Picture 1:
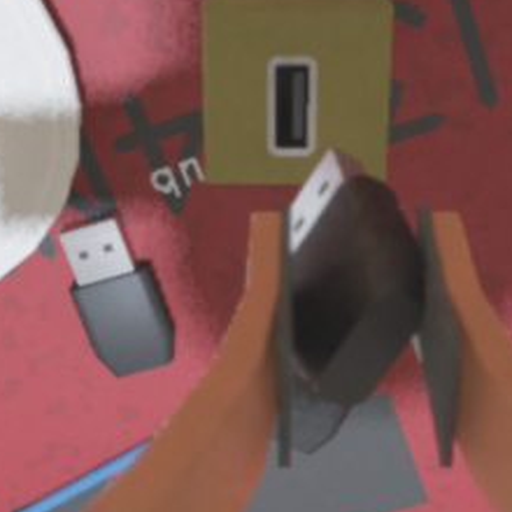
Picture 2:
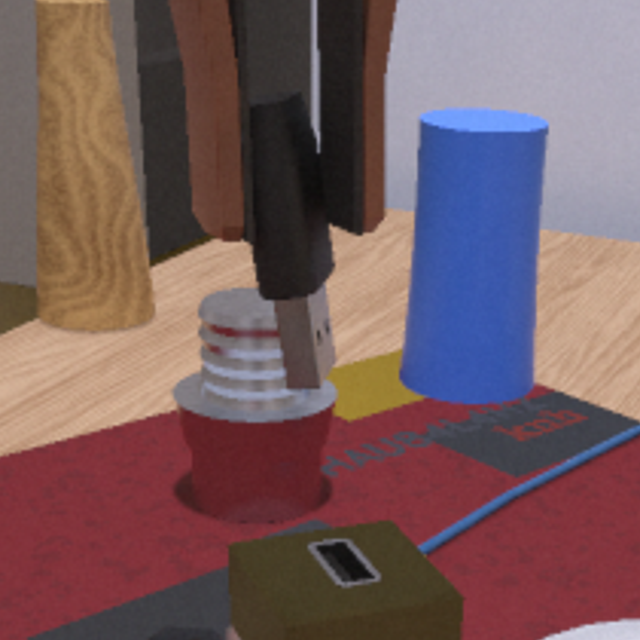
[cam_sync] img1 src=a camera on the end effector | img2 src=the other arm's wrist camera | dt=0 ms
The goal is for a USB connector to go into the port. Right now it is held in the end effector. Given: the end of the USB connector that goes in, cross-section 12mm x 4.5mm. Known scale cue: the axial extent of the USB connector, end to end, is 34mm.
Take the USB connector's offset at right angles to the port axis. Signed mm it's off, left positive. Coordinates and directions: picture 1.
-3.4 mm
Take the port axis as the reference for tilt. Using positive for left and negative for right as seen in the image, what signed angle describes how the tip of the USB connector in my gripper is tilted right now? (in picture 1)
7°
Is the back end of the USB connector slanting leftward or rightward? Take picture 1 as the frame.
It slants rightward.
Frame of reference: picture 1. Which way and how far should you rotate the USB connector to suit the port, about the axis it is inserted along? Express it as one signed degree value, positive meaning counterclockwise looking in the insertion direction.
+31°
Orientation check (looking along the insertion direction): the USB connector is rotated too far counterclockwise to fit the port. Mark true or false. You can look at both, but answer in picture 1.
False
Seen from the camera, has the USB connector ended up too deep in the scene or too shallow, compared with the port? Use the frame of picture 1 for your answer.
Too deep
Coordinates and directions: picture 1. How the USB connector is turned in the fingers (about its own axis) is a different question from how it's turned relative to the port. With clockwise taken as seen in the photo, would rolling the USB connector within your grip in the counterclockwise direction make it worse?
No
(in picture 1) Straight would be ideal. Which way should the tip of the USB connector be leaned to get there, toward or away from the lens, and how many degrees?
Away from the lens, 7°
